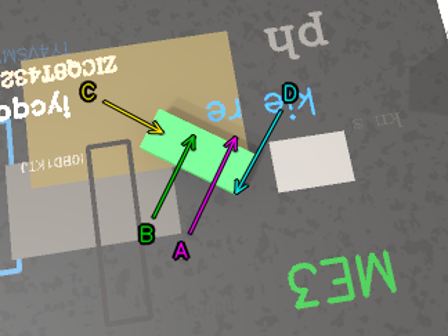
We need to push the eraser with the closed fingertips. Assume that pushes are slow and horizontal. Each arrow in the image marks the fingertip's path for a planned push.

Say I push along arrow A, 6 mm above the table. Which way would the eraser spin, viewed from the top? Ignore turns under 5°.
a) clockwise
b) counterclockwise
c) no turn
b
